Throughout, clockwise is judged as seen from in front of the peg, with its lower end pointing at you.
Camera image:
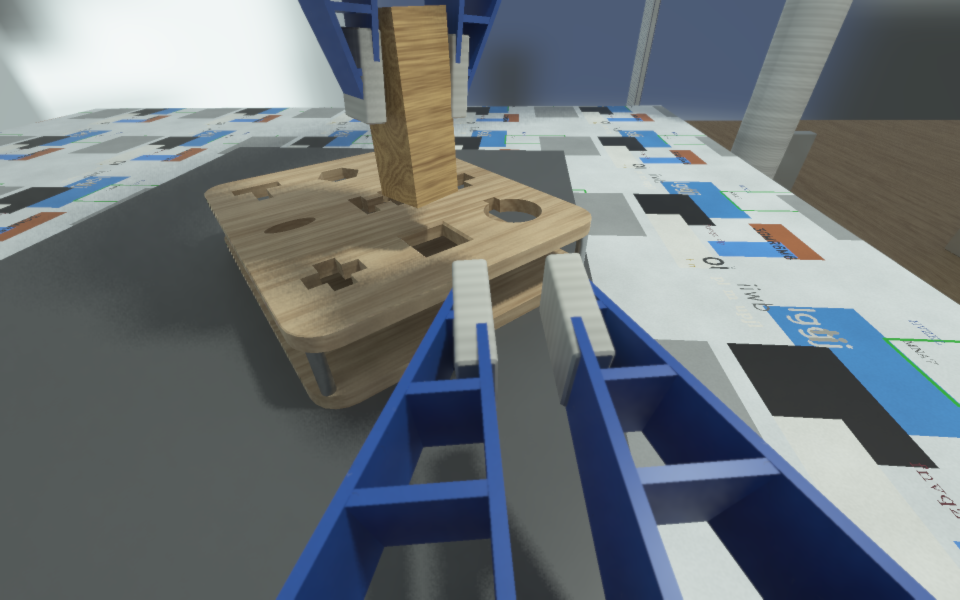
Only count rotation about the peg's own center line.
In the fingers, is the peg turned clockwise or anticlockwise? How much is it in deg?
Clockwise, 10 deg
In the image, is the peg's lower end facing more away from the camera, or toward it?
Away
